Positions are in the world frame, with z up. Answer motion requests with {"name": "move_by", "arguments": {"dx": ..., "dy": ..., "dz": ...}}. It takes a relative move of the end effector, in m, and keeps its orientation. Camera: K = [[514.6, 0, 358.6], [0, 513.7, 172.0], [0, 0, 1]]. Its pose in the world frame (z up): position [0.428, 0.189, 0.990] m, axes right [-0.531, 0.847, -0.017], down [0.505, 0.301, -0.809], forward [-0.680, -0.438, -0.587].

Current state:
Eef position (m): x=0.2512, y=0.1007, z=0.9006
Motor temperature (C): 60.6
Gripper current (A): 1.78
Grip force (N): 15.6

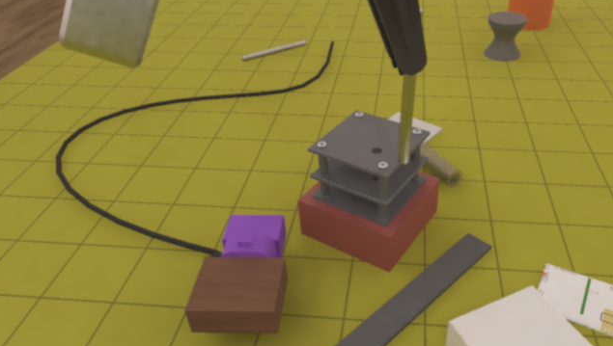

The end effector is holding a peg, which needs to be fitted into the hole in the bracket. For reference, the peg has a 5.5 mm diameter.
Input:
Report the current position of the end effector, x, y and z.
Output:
x=0.2512, y=0.1007, z=0.9006
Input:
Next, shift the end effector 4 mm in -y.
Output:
{"name": "move_by", "arguments": {"dx": 0.0000, "dy": -0.0040, "dz": 0.0000}}
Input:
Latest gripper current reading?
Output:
1.78 A
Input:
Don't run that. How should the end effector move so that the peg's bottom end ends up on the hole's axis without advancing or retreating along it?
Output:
{"name": "move_by", "arguments": {"dx": -0.0173, "dy": -0.0242, "dz": 0.0000}}
